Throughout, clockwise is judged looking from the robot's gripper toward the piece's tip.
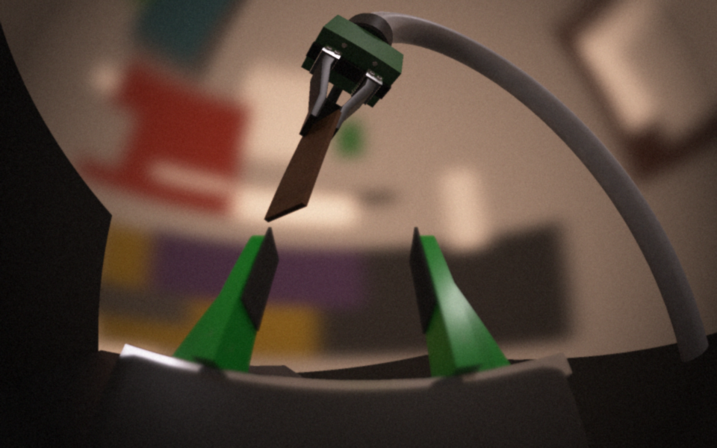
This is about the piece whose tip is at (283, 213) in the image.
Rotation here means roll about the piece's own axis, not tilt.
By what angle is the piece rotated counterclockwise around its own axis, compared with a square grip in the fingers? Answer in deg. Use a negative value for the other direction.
22
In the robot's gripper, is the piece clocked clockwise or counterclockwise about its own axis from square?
Counterclockwise
